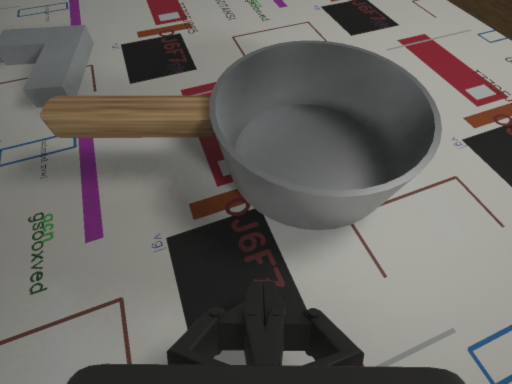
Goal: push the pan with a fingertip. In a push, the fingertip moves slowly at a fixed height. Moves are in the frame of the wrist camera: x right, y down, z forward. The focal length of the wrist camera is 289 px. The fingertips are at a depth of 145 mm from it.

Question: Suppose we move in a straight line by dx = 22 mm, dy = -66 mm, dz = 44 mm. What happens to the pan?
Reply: It slides along with almost no turn.

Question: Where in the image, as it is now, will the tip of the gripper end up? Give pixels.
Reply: [295, 168]

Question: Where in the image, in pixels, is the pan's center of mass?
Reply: [303, 140]

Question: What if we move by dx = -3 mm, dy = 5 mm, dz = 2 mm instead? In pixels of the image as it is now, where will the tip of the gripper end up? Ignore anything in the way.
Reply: [257, 301]

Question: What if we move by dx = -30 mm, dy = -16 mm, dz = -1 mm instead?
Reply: [202, 261]
